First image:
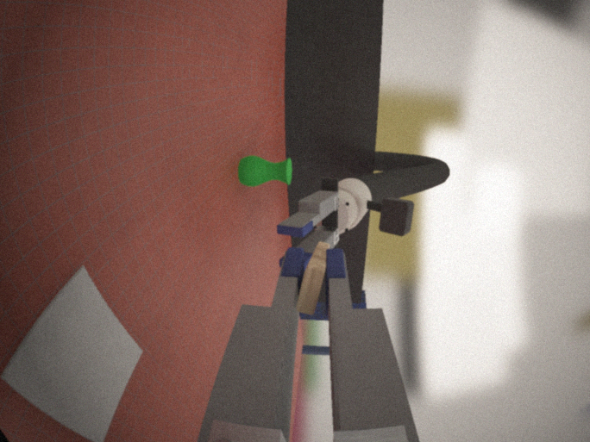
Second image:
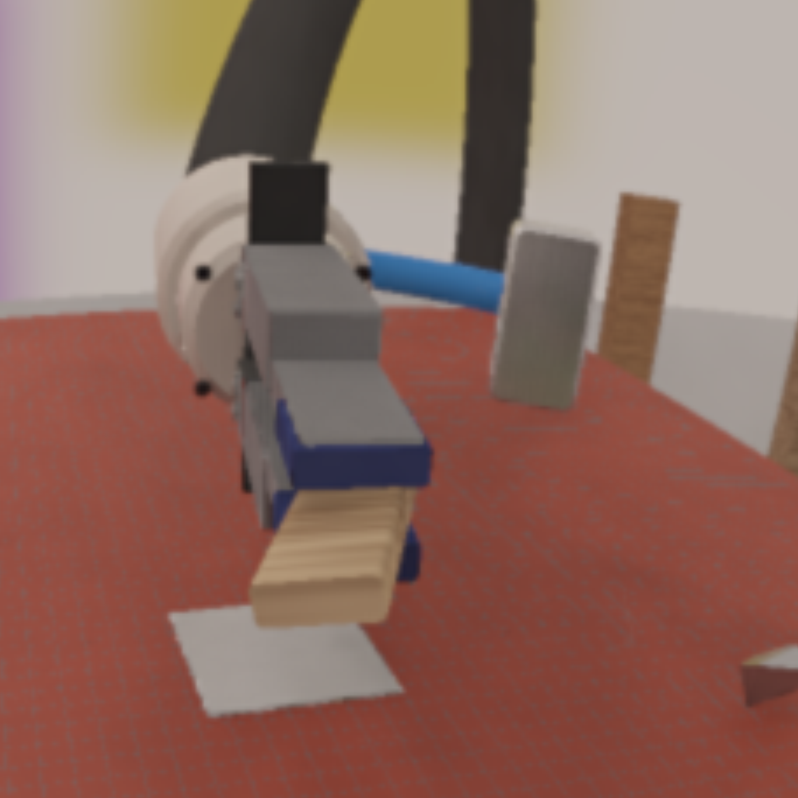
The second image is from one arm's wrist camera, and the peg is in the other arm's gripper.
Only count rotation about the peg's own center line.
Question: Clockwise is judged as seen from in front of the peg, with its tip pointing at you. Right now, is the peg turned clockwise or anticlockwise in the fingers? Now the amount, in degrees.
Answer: 13° anticlockwise

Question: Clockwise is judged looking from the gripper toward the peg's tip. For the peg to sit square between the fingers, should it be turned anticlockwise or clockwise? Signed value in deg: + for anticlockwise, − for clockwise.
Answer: +13

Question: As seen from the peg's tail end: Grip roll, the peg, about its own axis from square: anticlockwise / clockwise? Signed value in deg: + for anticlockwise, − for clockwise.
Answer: -13

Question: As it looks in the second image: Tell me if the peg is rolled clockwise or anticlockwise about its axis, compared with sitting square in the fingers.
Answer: Anticlockwise
